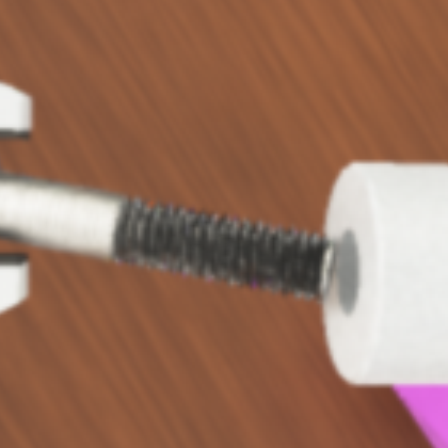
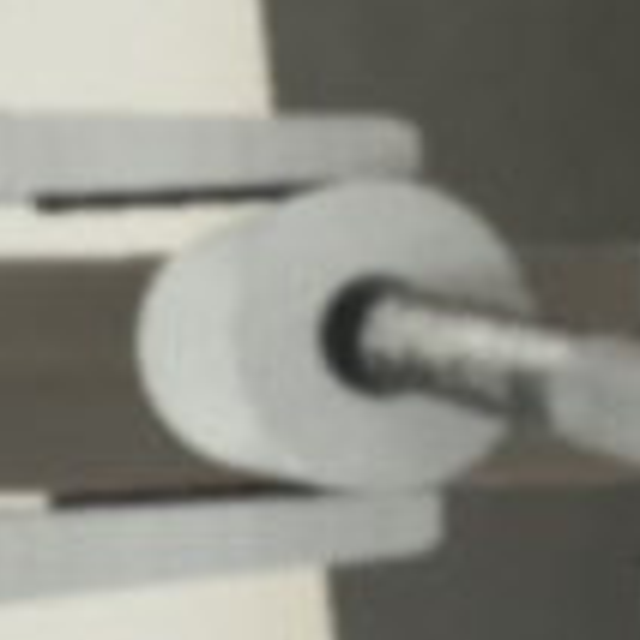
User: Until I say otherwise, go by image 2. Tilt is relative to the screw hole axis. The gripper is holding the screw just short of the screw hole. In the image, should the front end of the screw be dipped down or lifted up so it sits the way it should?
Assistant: down

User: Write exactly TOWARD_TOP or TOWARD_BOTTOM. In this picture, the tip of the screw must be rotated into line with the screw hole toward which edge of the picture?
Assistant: TOWARD_BOTTOM

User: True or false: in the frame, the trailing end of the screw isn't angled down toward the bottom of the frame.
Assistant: False

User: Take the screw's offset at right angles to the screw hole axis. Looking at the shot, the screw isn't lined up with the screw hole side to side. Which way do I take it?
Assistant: Left

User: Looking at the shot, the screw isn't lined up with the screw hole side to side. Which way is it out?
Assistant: Right

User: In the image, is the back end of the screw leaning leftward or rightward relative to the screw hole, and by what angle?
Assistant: Rightward, 19°

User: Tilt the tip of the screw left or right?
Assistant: Right

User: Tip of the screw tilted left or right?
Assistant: Left
